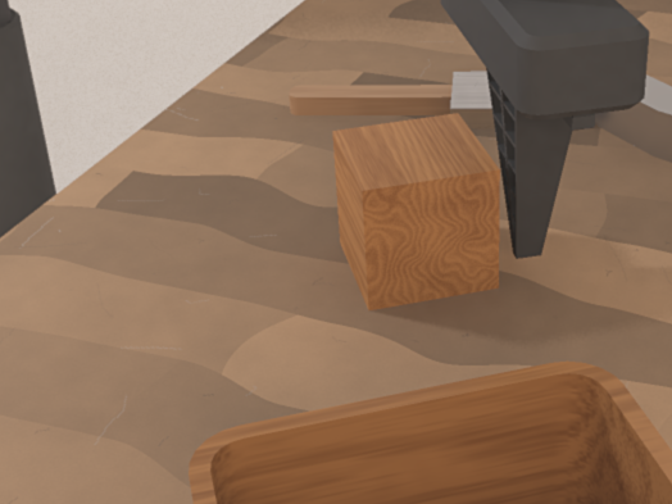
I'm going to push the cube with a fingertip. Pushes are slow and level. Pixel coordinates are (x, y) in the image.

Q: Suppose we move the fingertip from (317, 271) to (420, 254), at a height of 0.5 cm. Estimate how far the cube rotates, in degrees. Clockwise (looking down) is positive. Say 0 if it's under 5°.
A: 0
